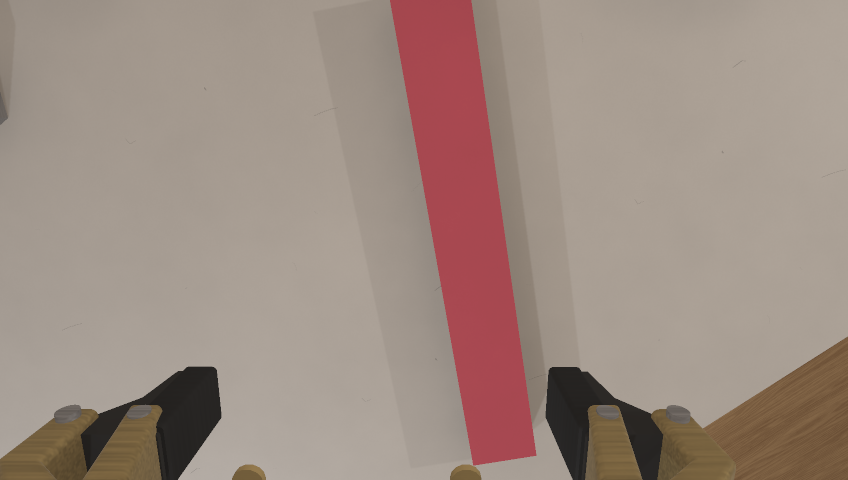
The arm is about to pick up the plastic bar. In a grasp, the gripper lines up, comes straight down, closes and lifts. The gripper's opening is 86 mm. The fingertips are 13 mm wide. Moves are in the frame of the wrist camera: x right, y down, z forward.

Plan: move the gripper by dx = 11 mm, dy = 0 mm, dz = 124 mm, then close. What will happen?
A finger hits the plastic bar on the way in.

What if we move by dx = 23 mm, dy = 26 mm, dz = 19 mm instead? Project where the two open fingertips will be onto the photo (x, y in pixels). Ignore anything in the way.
[321, 457] and [604, 457]

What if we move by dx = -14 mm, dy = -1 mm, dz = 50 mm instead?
[241, 346] and [473, 346]
